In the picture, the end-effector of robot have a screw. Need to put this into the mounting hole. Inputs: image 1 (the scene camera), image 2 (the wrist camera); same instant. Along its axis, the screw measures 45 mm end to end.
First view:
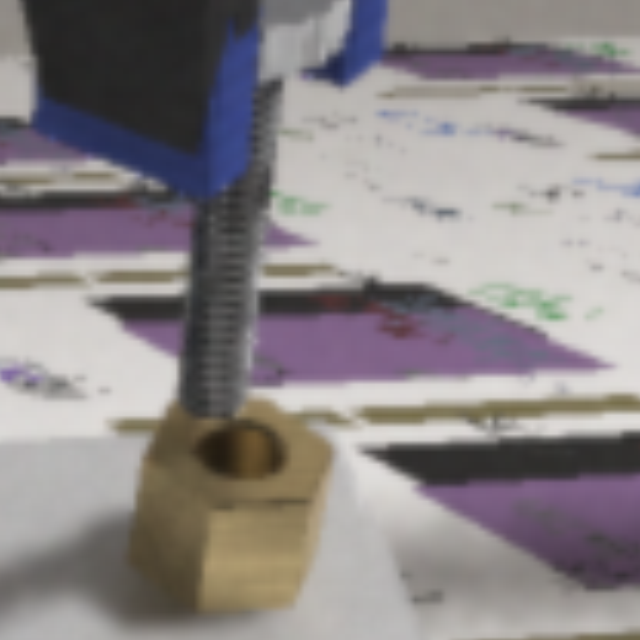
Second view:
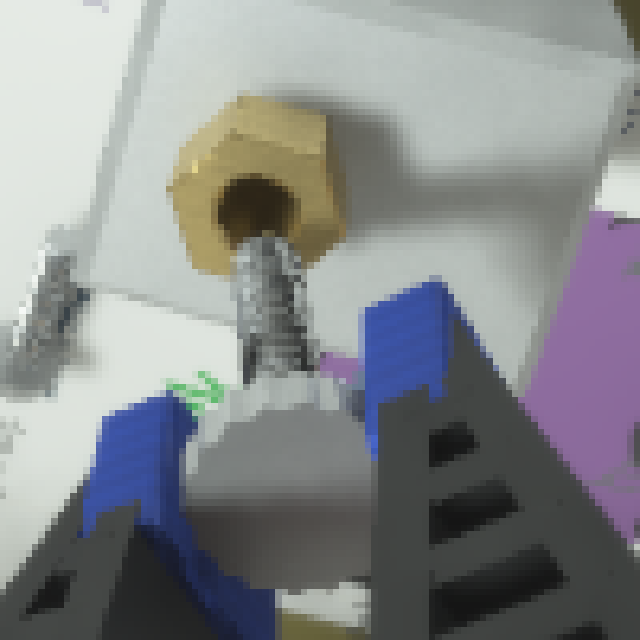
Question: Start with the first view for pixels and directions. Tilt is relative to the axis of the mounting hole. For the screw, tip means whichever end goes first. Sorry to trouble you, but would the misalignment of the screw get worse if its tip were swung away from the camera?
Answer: Yes
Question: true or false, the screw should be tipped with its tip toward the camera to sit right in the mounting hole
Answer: true
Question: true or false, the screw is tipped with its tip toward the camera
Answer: false
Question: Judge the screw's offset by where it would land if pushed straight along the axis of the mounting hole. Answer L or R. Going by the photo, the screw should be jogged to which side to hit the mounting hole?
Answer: R
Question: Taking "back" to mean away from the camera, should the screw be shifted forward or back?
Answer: forward
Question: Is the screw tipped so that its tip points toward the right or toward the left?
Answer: Its tip points toward the right.
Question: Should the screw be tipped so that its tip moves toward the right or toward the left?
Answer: Its tip should move toward the left.
